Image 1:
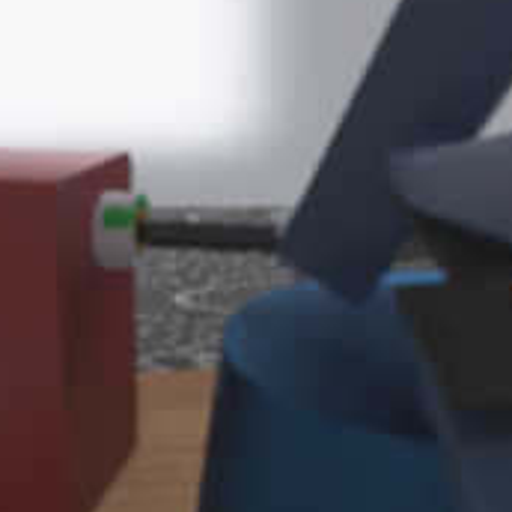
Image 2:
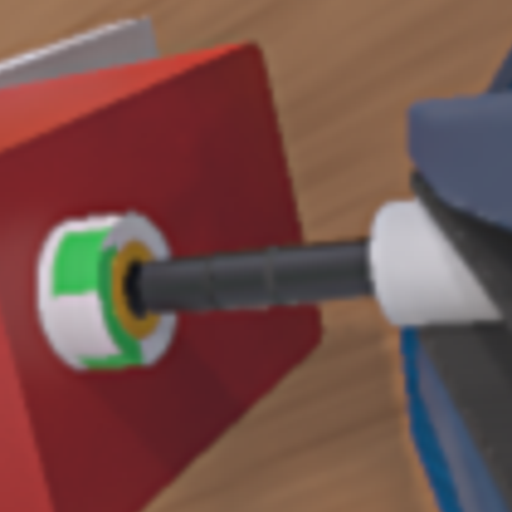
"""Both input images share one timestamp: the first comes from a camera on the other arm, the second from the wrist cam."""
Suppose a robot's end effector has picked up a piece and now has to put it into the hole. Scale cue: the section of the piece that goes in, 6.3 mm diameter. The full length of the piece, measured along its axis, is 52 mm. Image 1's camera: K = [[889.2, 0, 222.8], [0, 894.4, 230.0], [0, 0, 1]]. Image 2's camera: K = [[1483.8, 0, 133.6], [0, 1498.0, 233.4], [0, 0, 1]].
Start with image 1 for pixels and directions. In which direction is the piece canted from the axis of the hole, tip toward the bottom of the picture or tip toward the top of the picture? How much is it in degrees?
0.0°
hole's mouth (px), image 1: [140, 231]
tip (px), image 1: [145, 233]
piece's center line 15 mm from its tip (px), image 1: [212, 236]
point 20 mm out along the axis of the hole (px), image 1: [229, 236]
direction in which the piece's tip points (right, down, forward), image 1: [-0.98, -0.05, 0.21]
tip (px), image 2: [147, 287]
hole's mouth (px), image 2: [138, 289]
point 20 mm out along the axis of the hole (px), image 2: [297, 274]
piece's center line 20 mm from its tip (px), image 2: [307, 272]
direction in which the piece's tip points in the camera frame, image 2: [-0.84, 0.10, 0.53]
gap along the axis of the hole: 1.1 mm
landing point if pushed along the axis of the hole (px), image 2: [139, 288]
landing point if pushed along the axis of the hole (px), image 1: [140, 232]
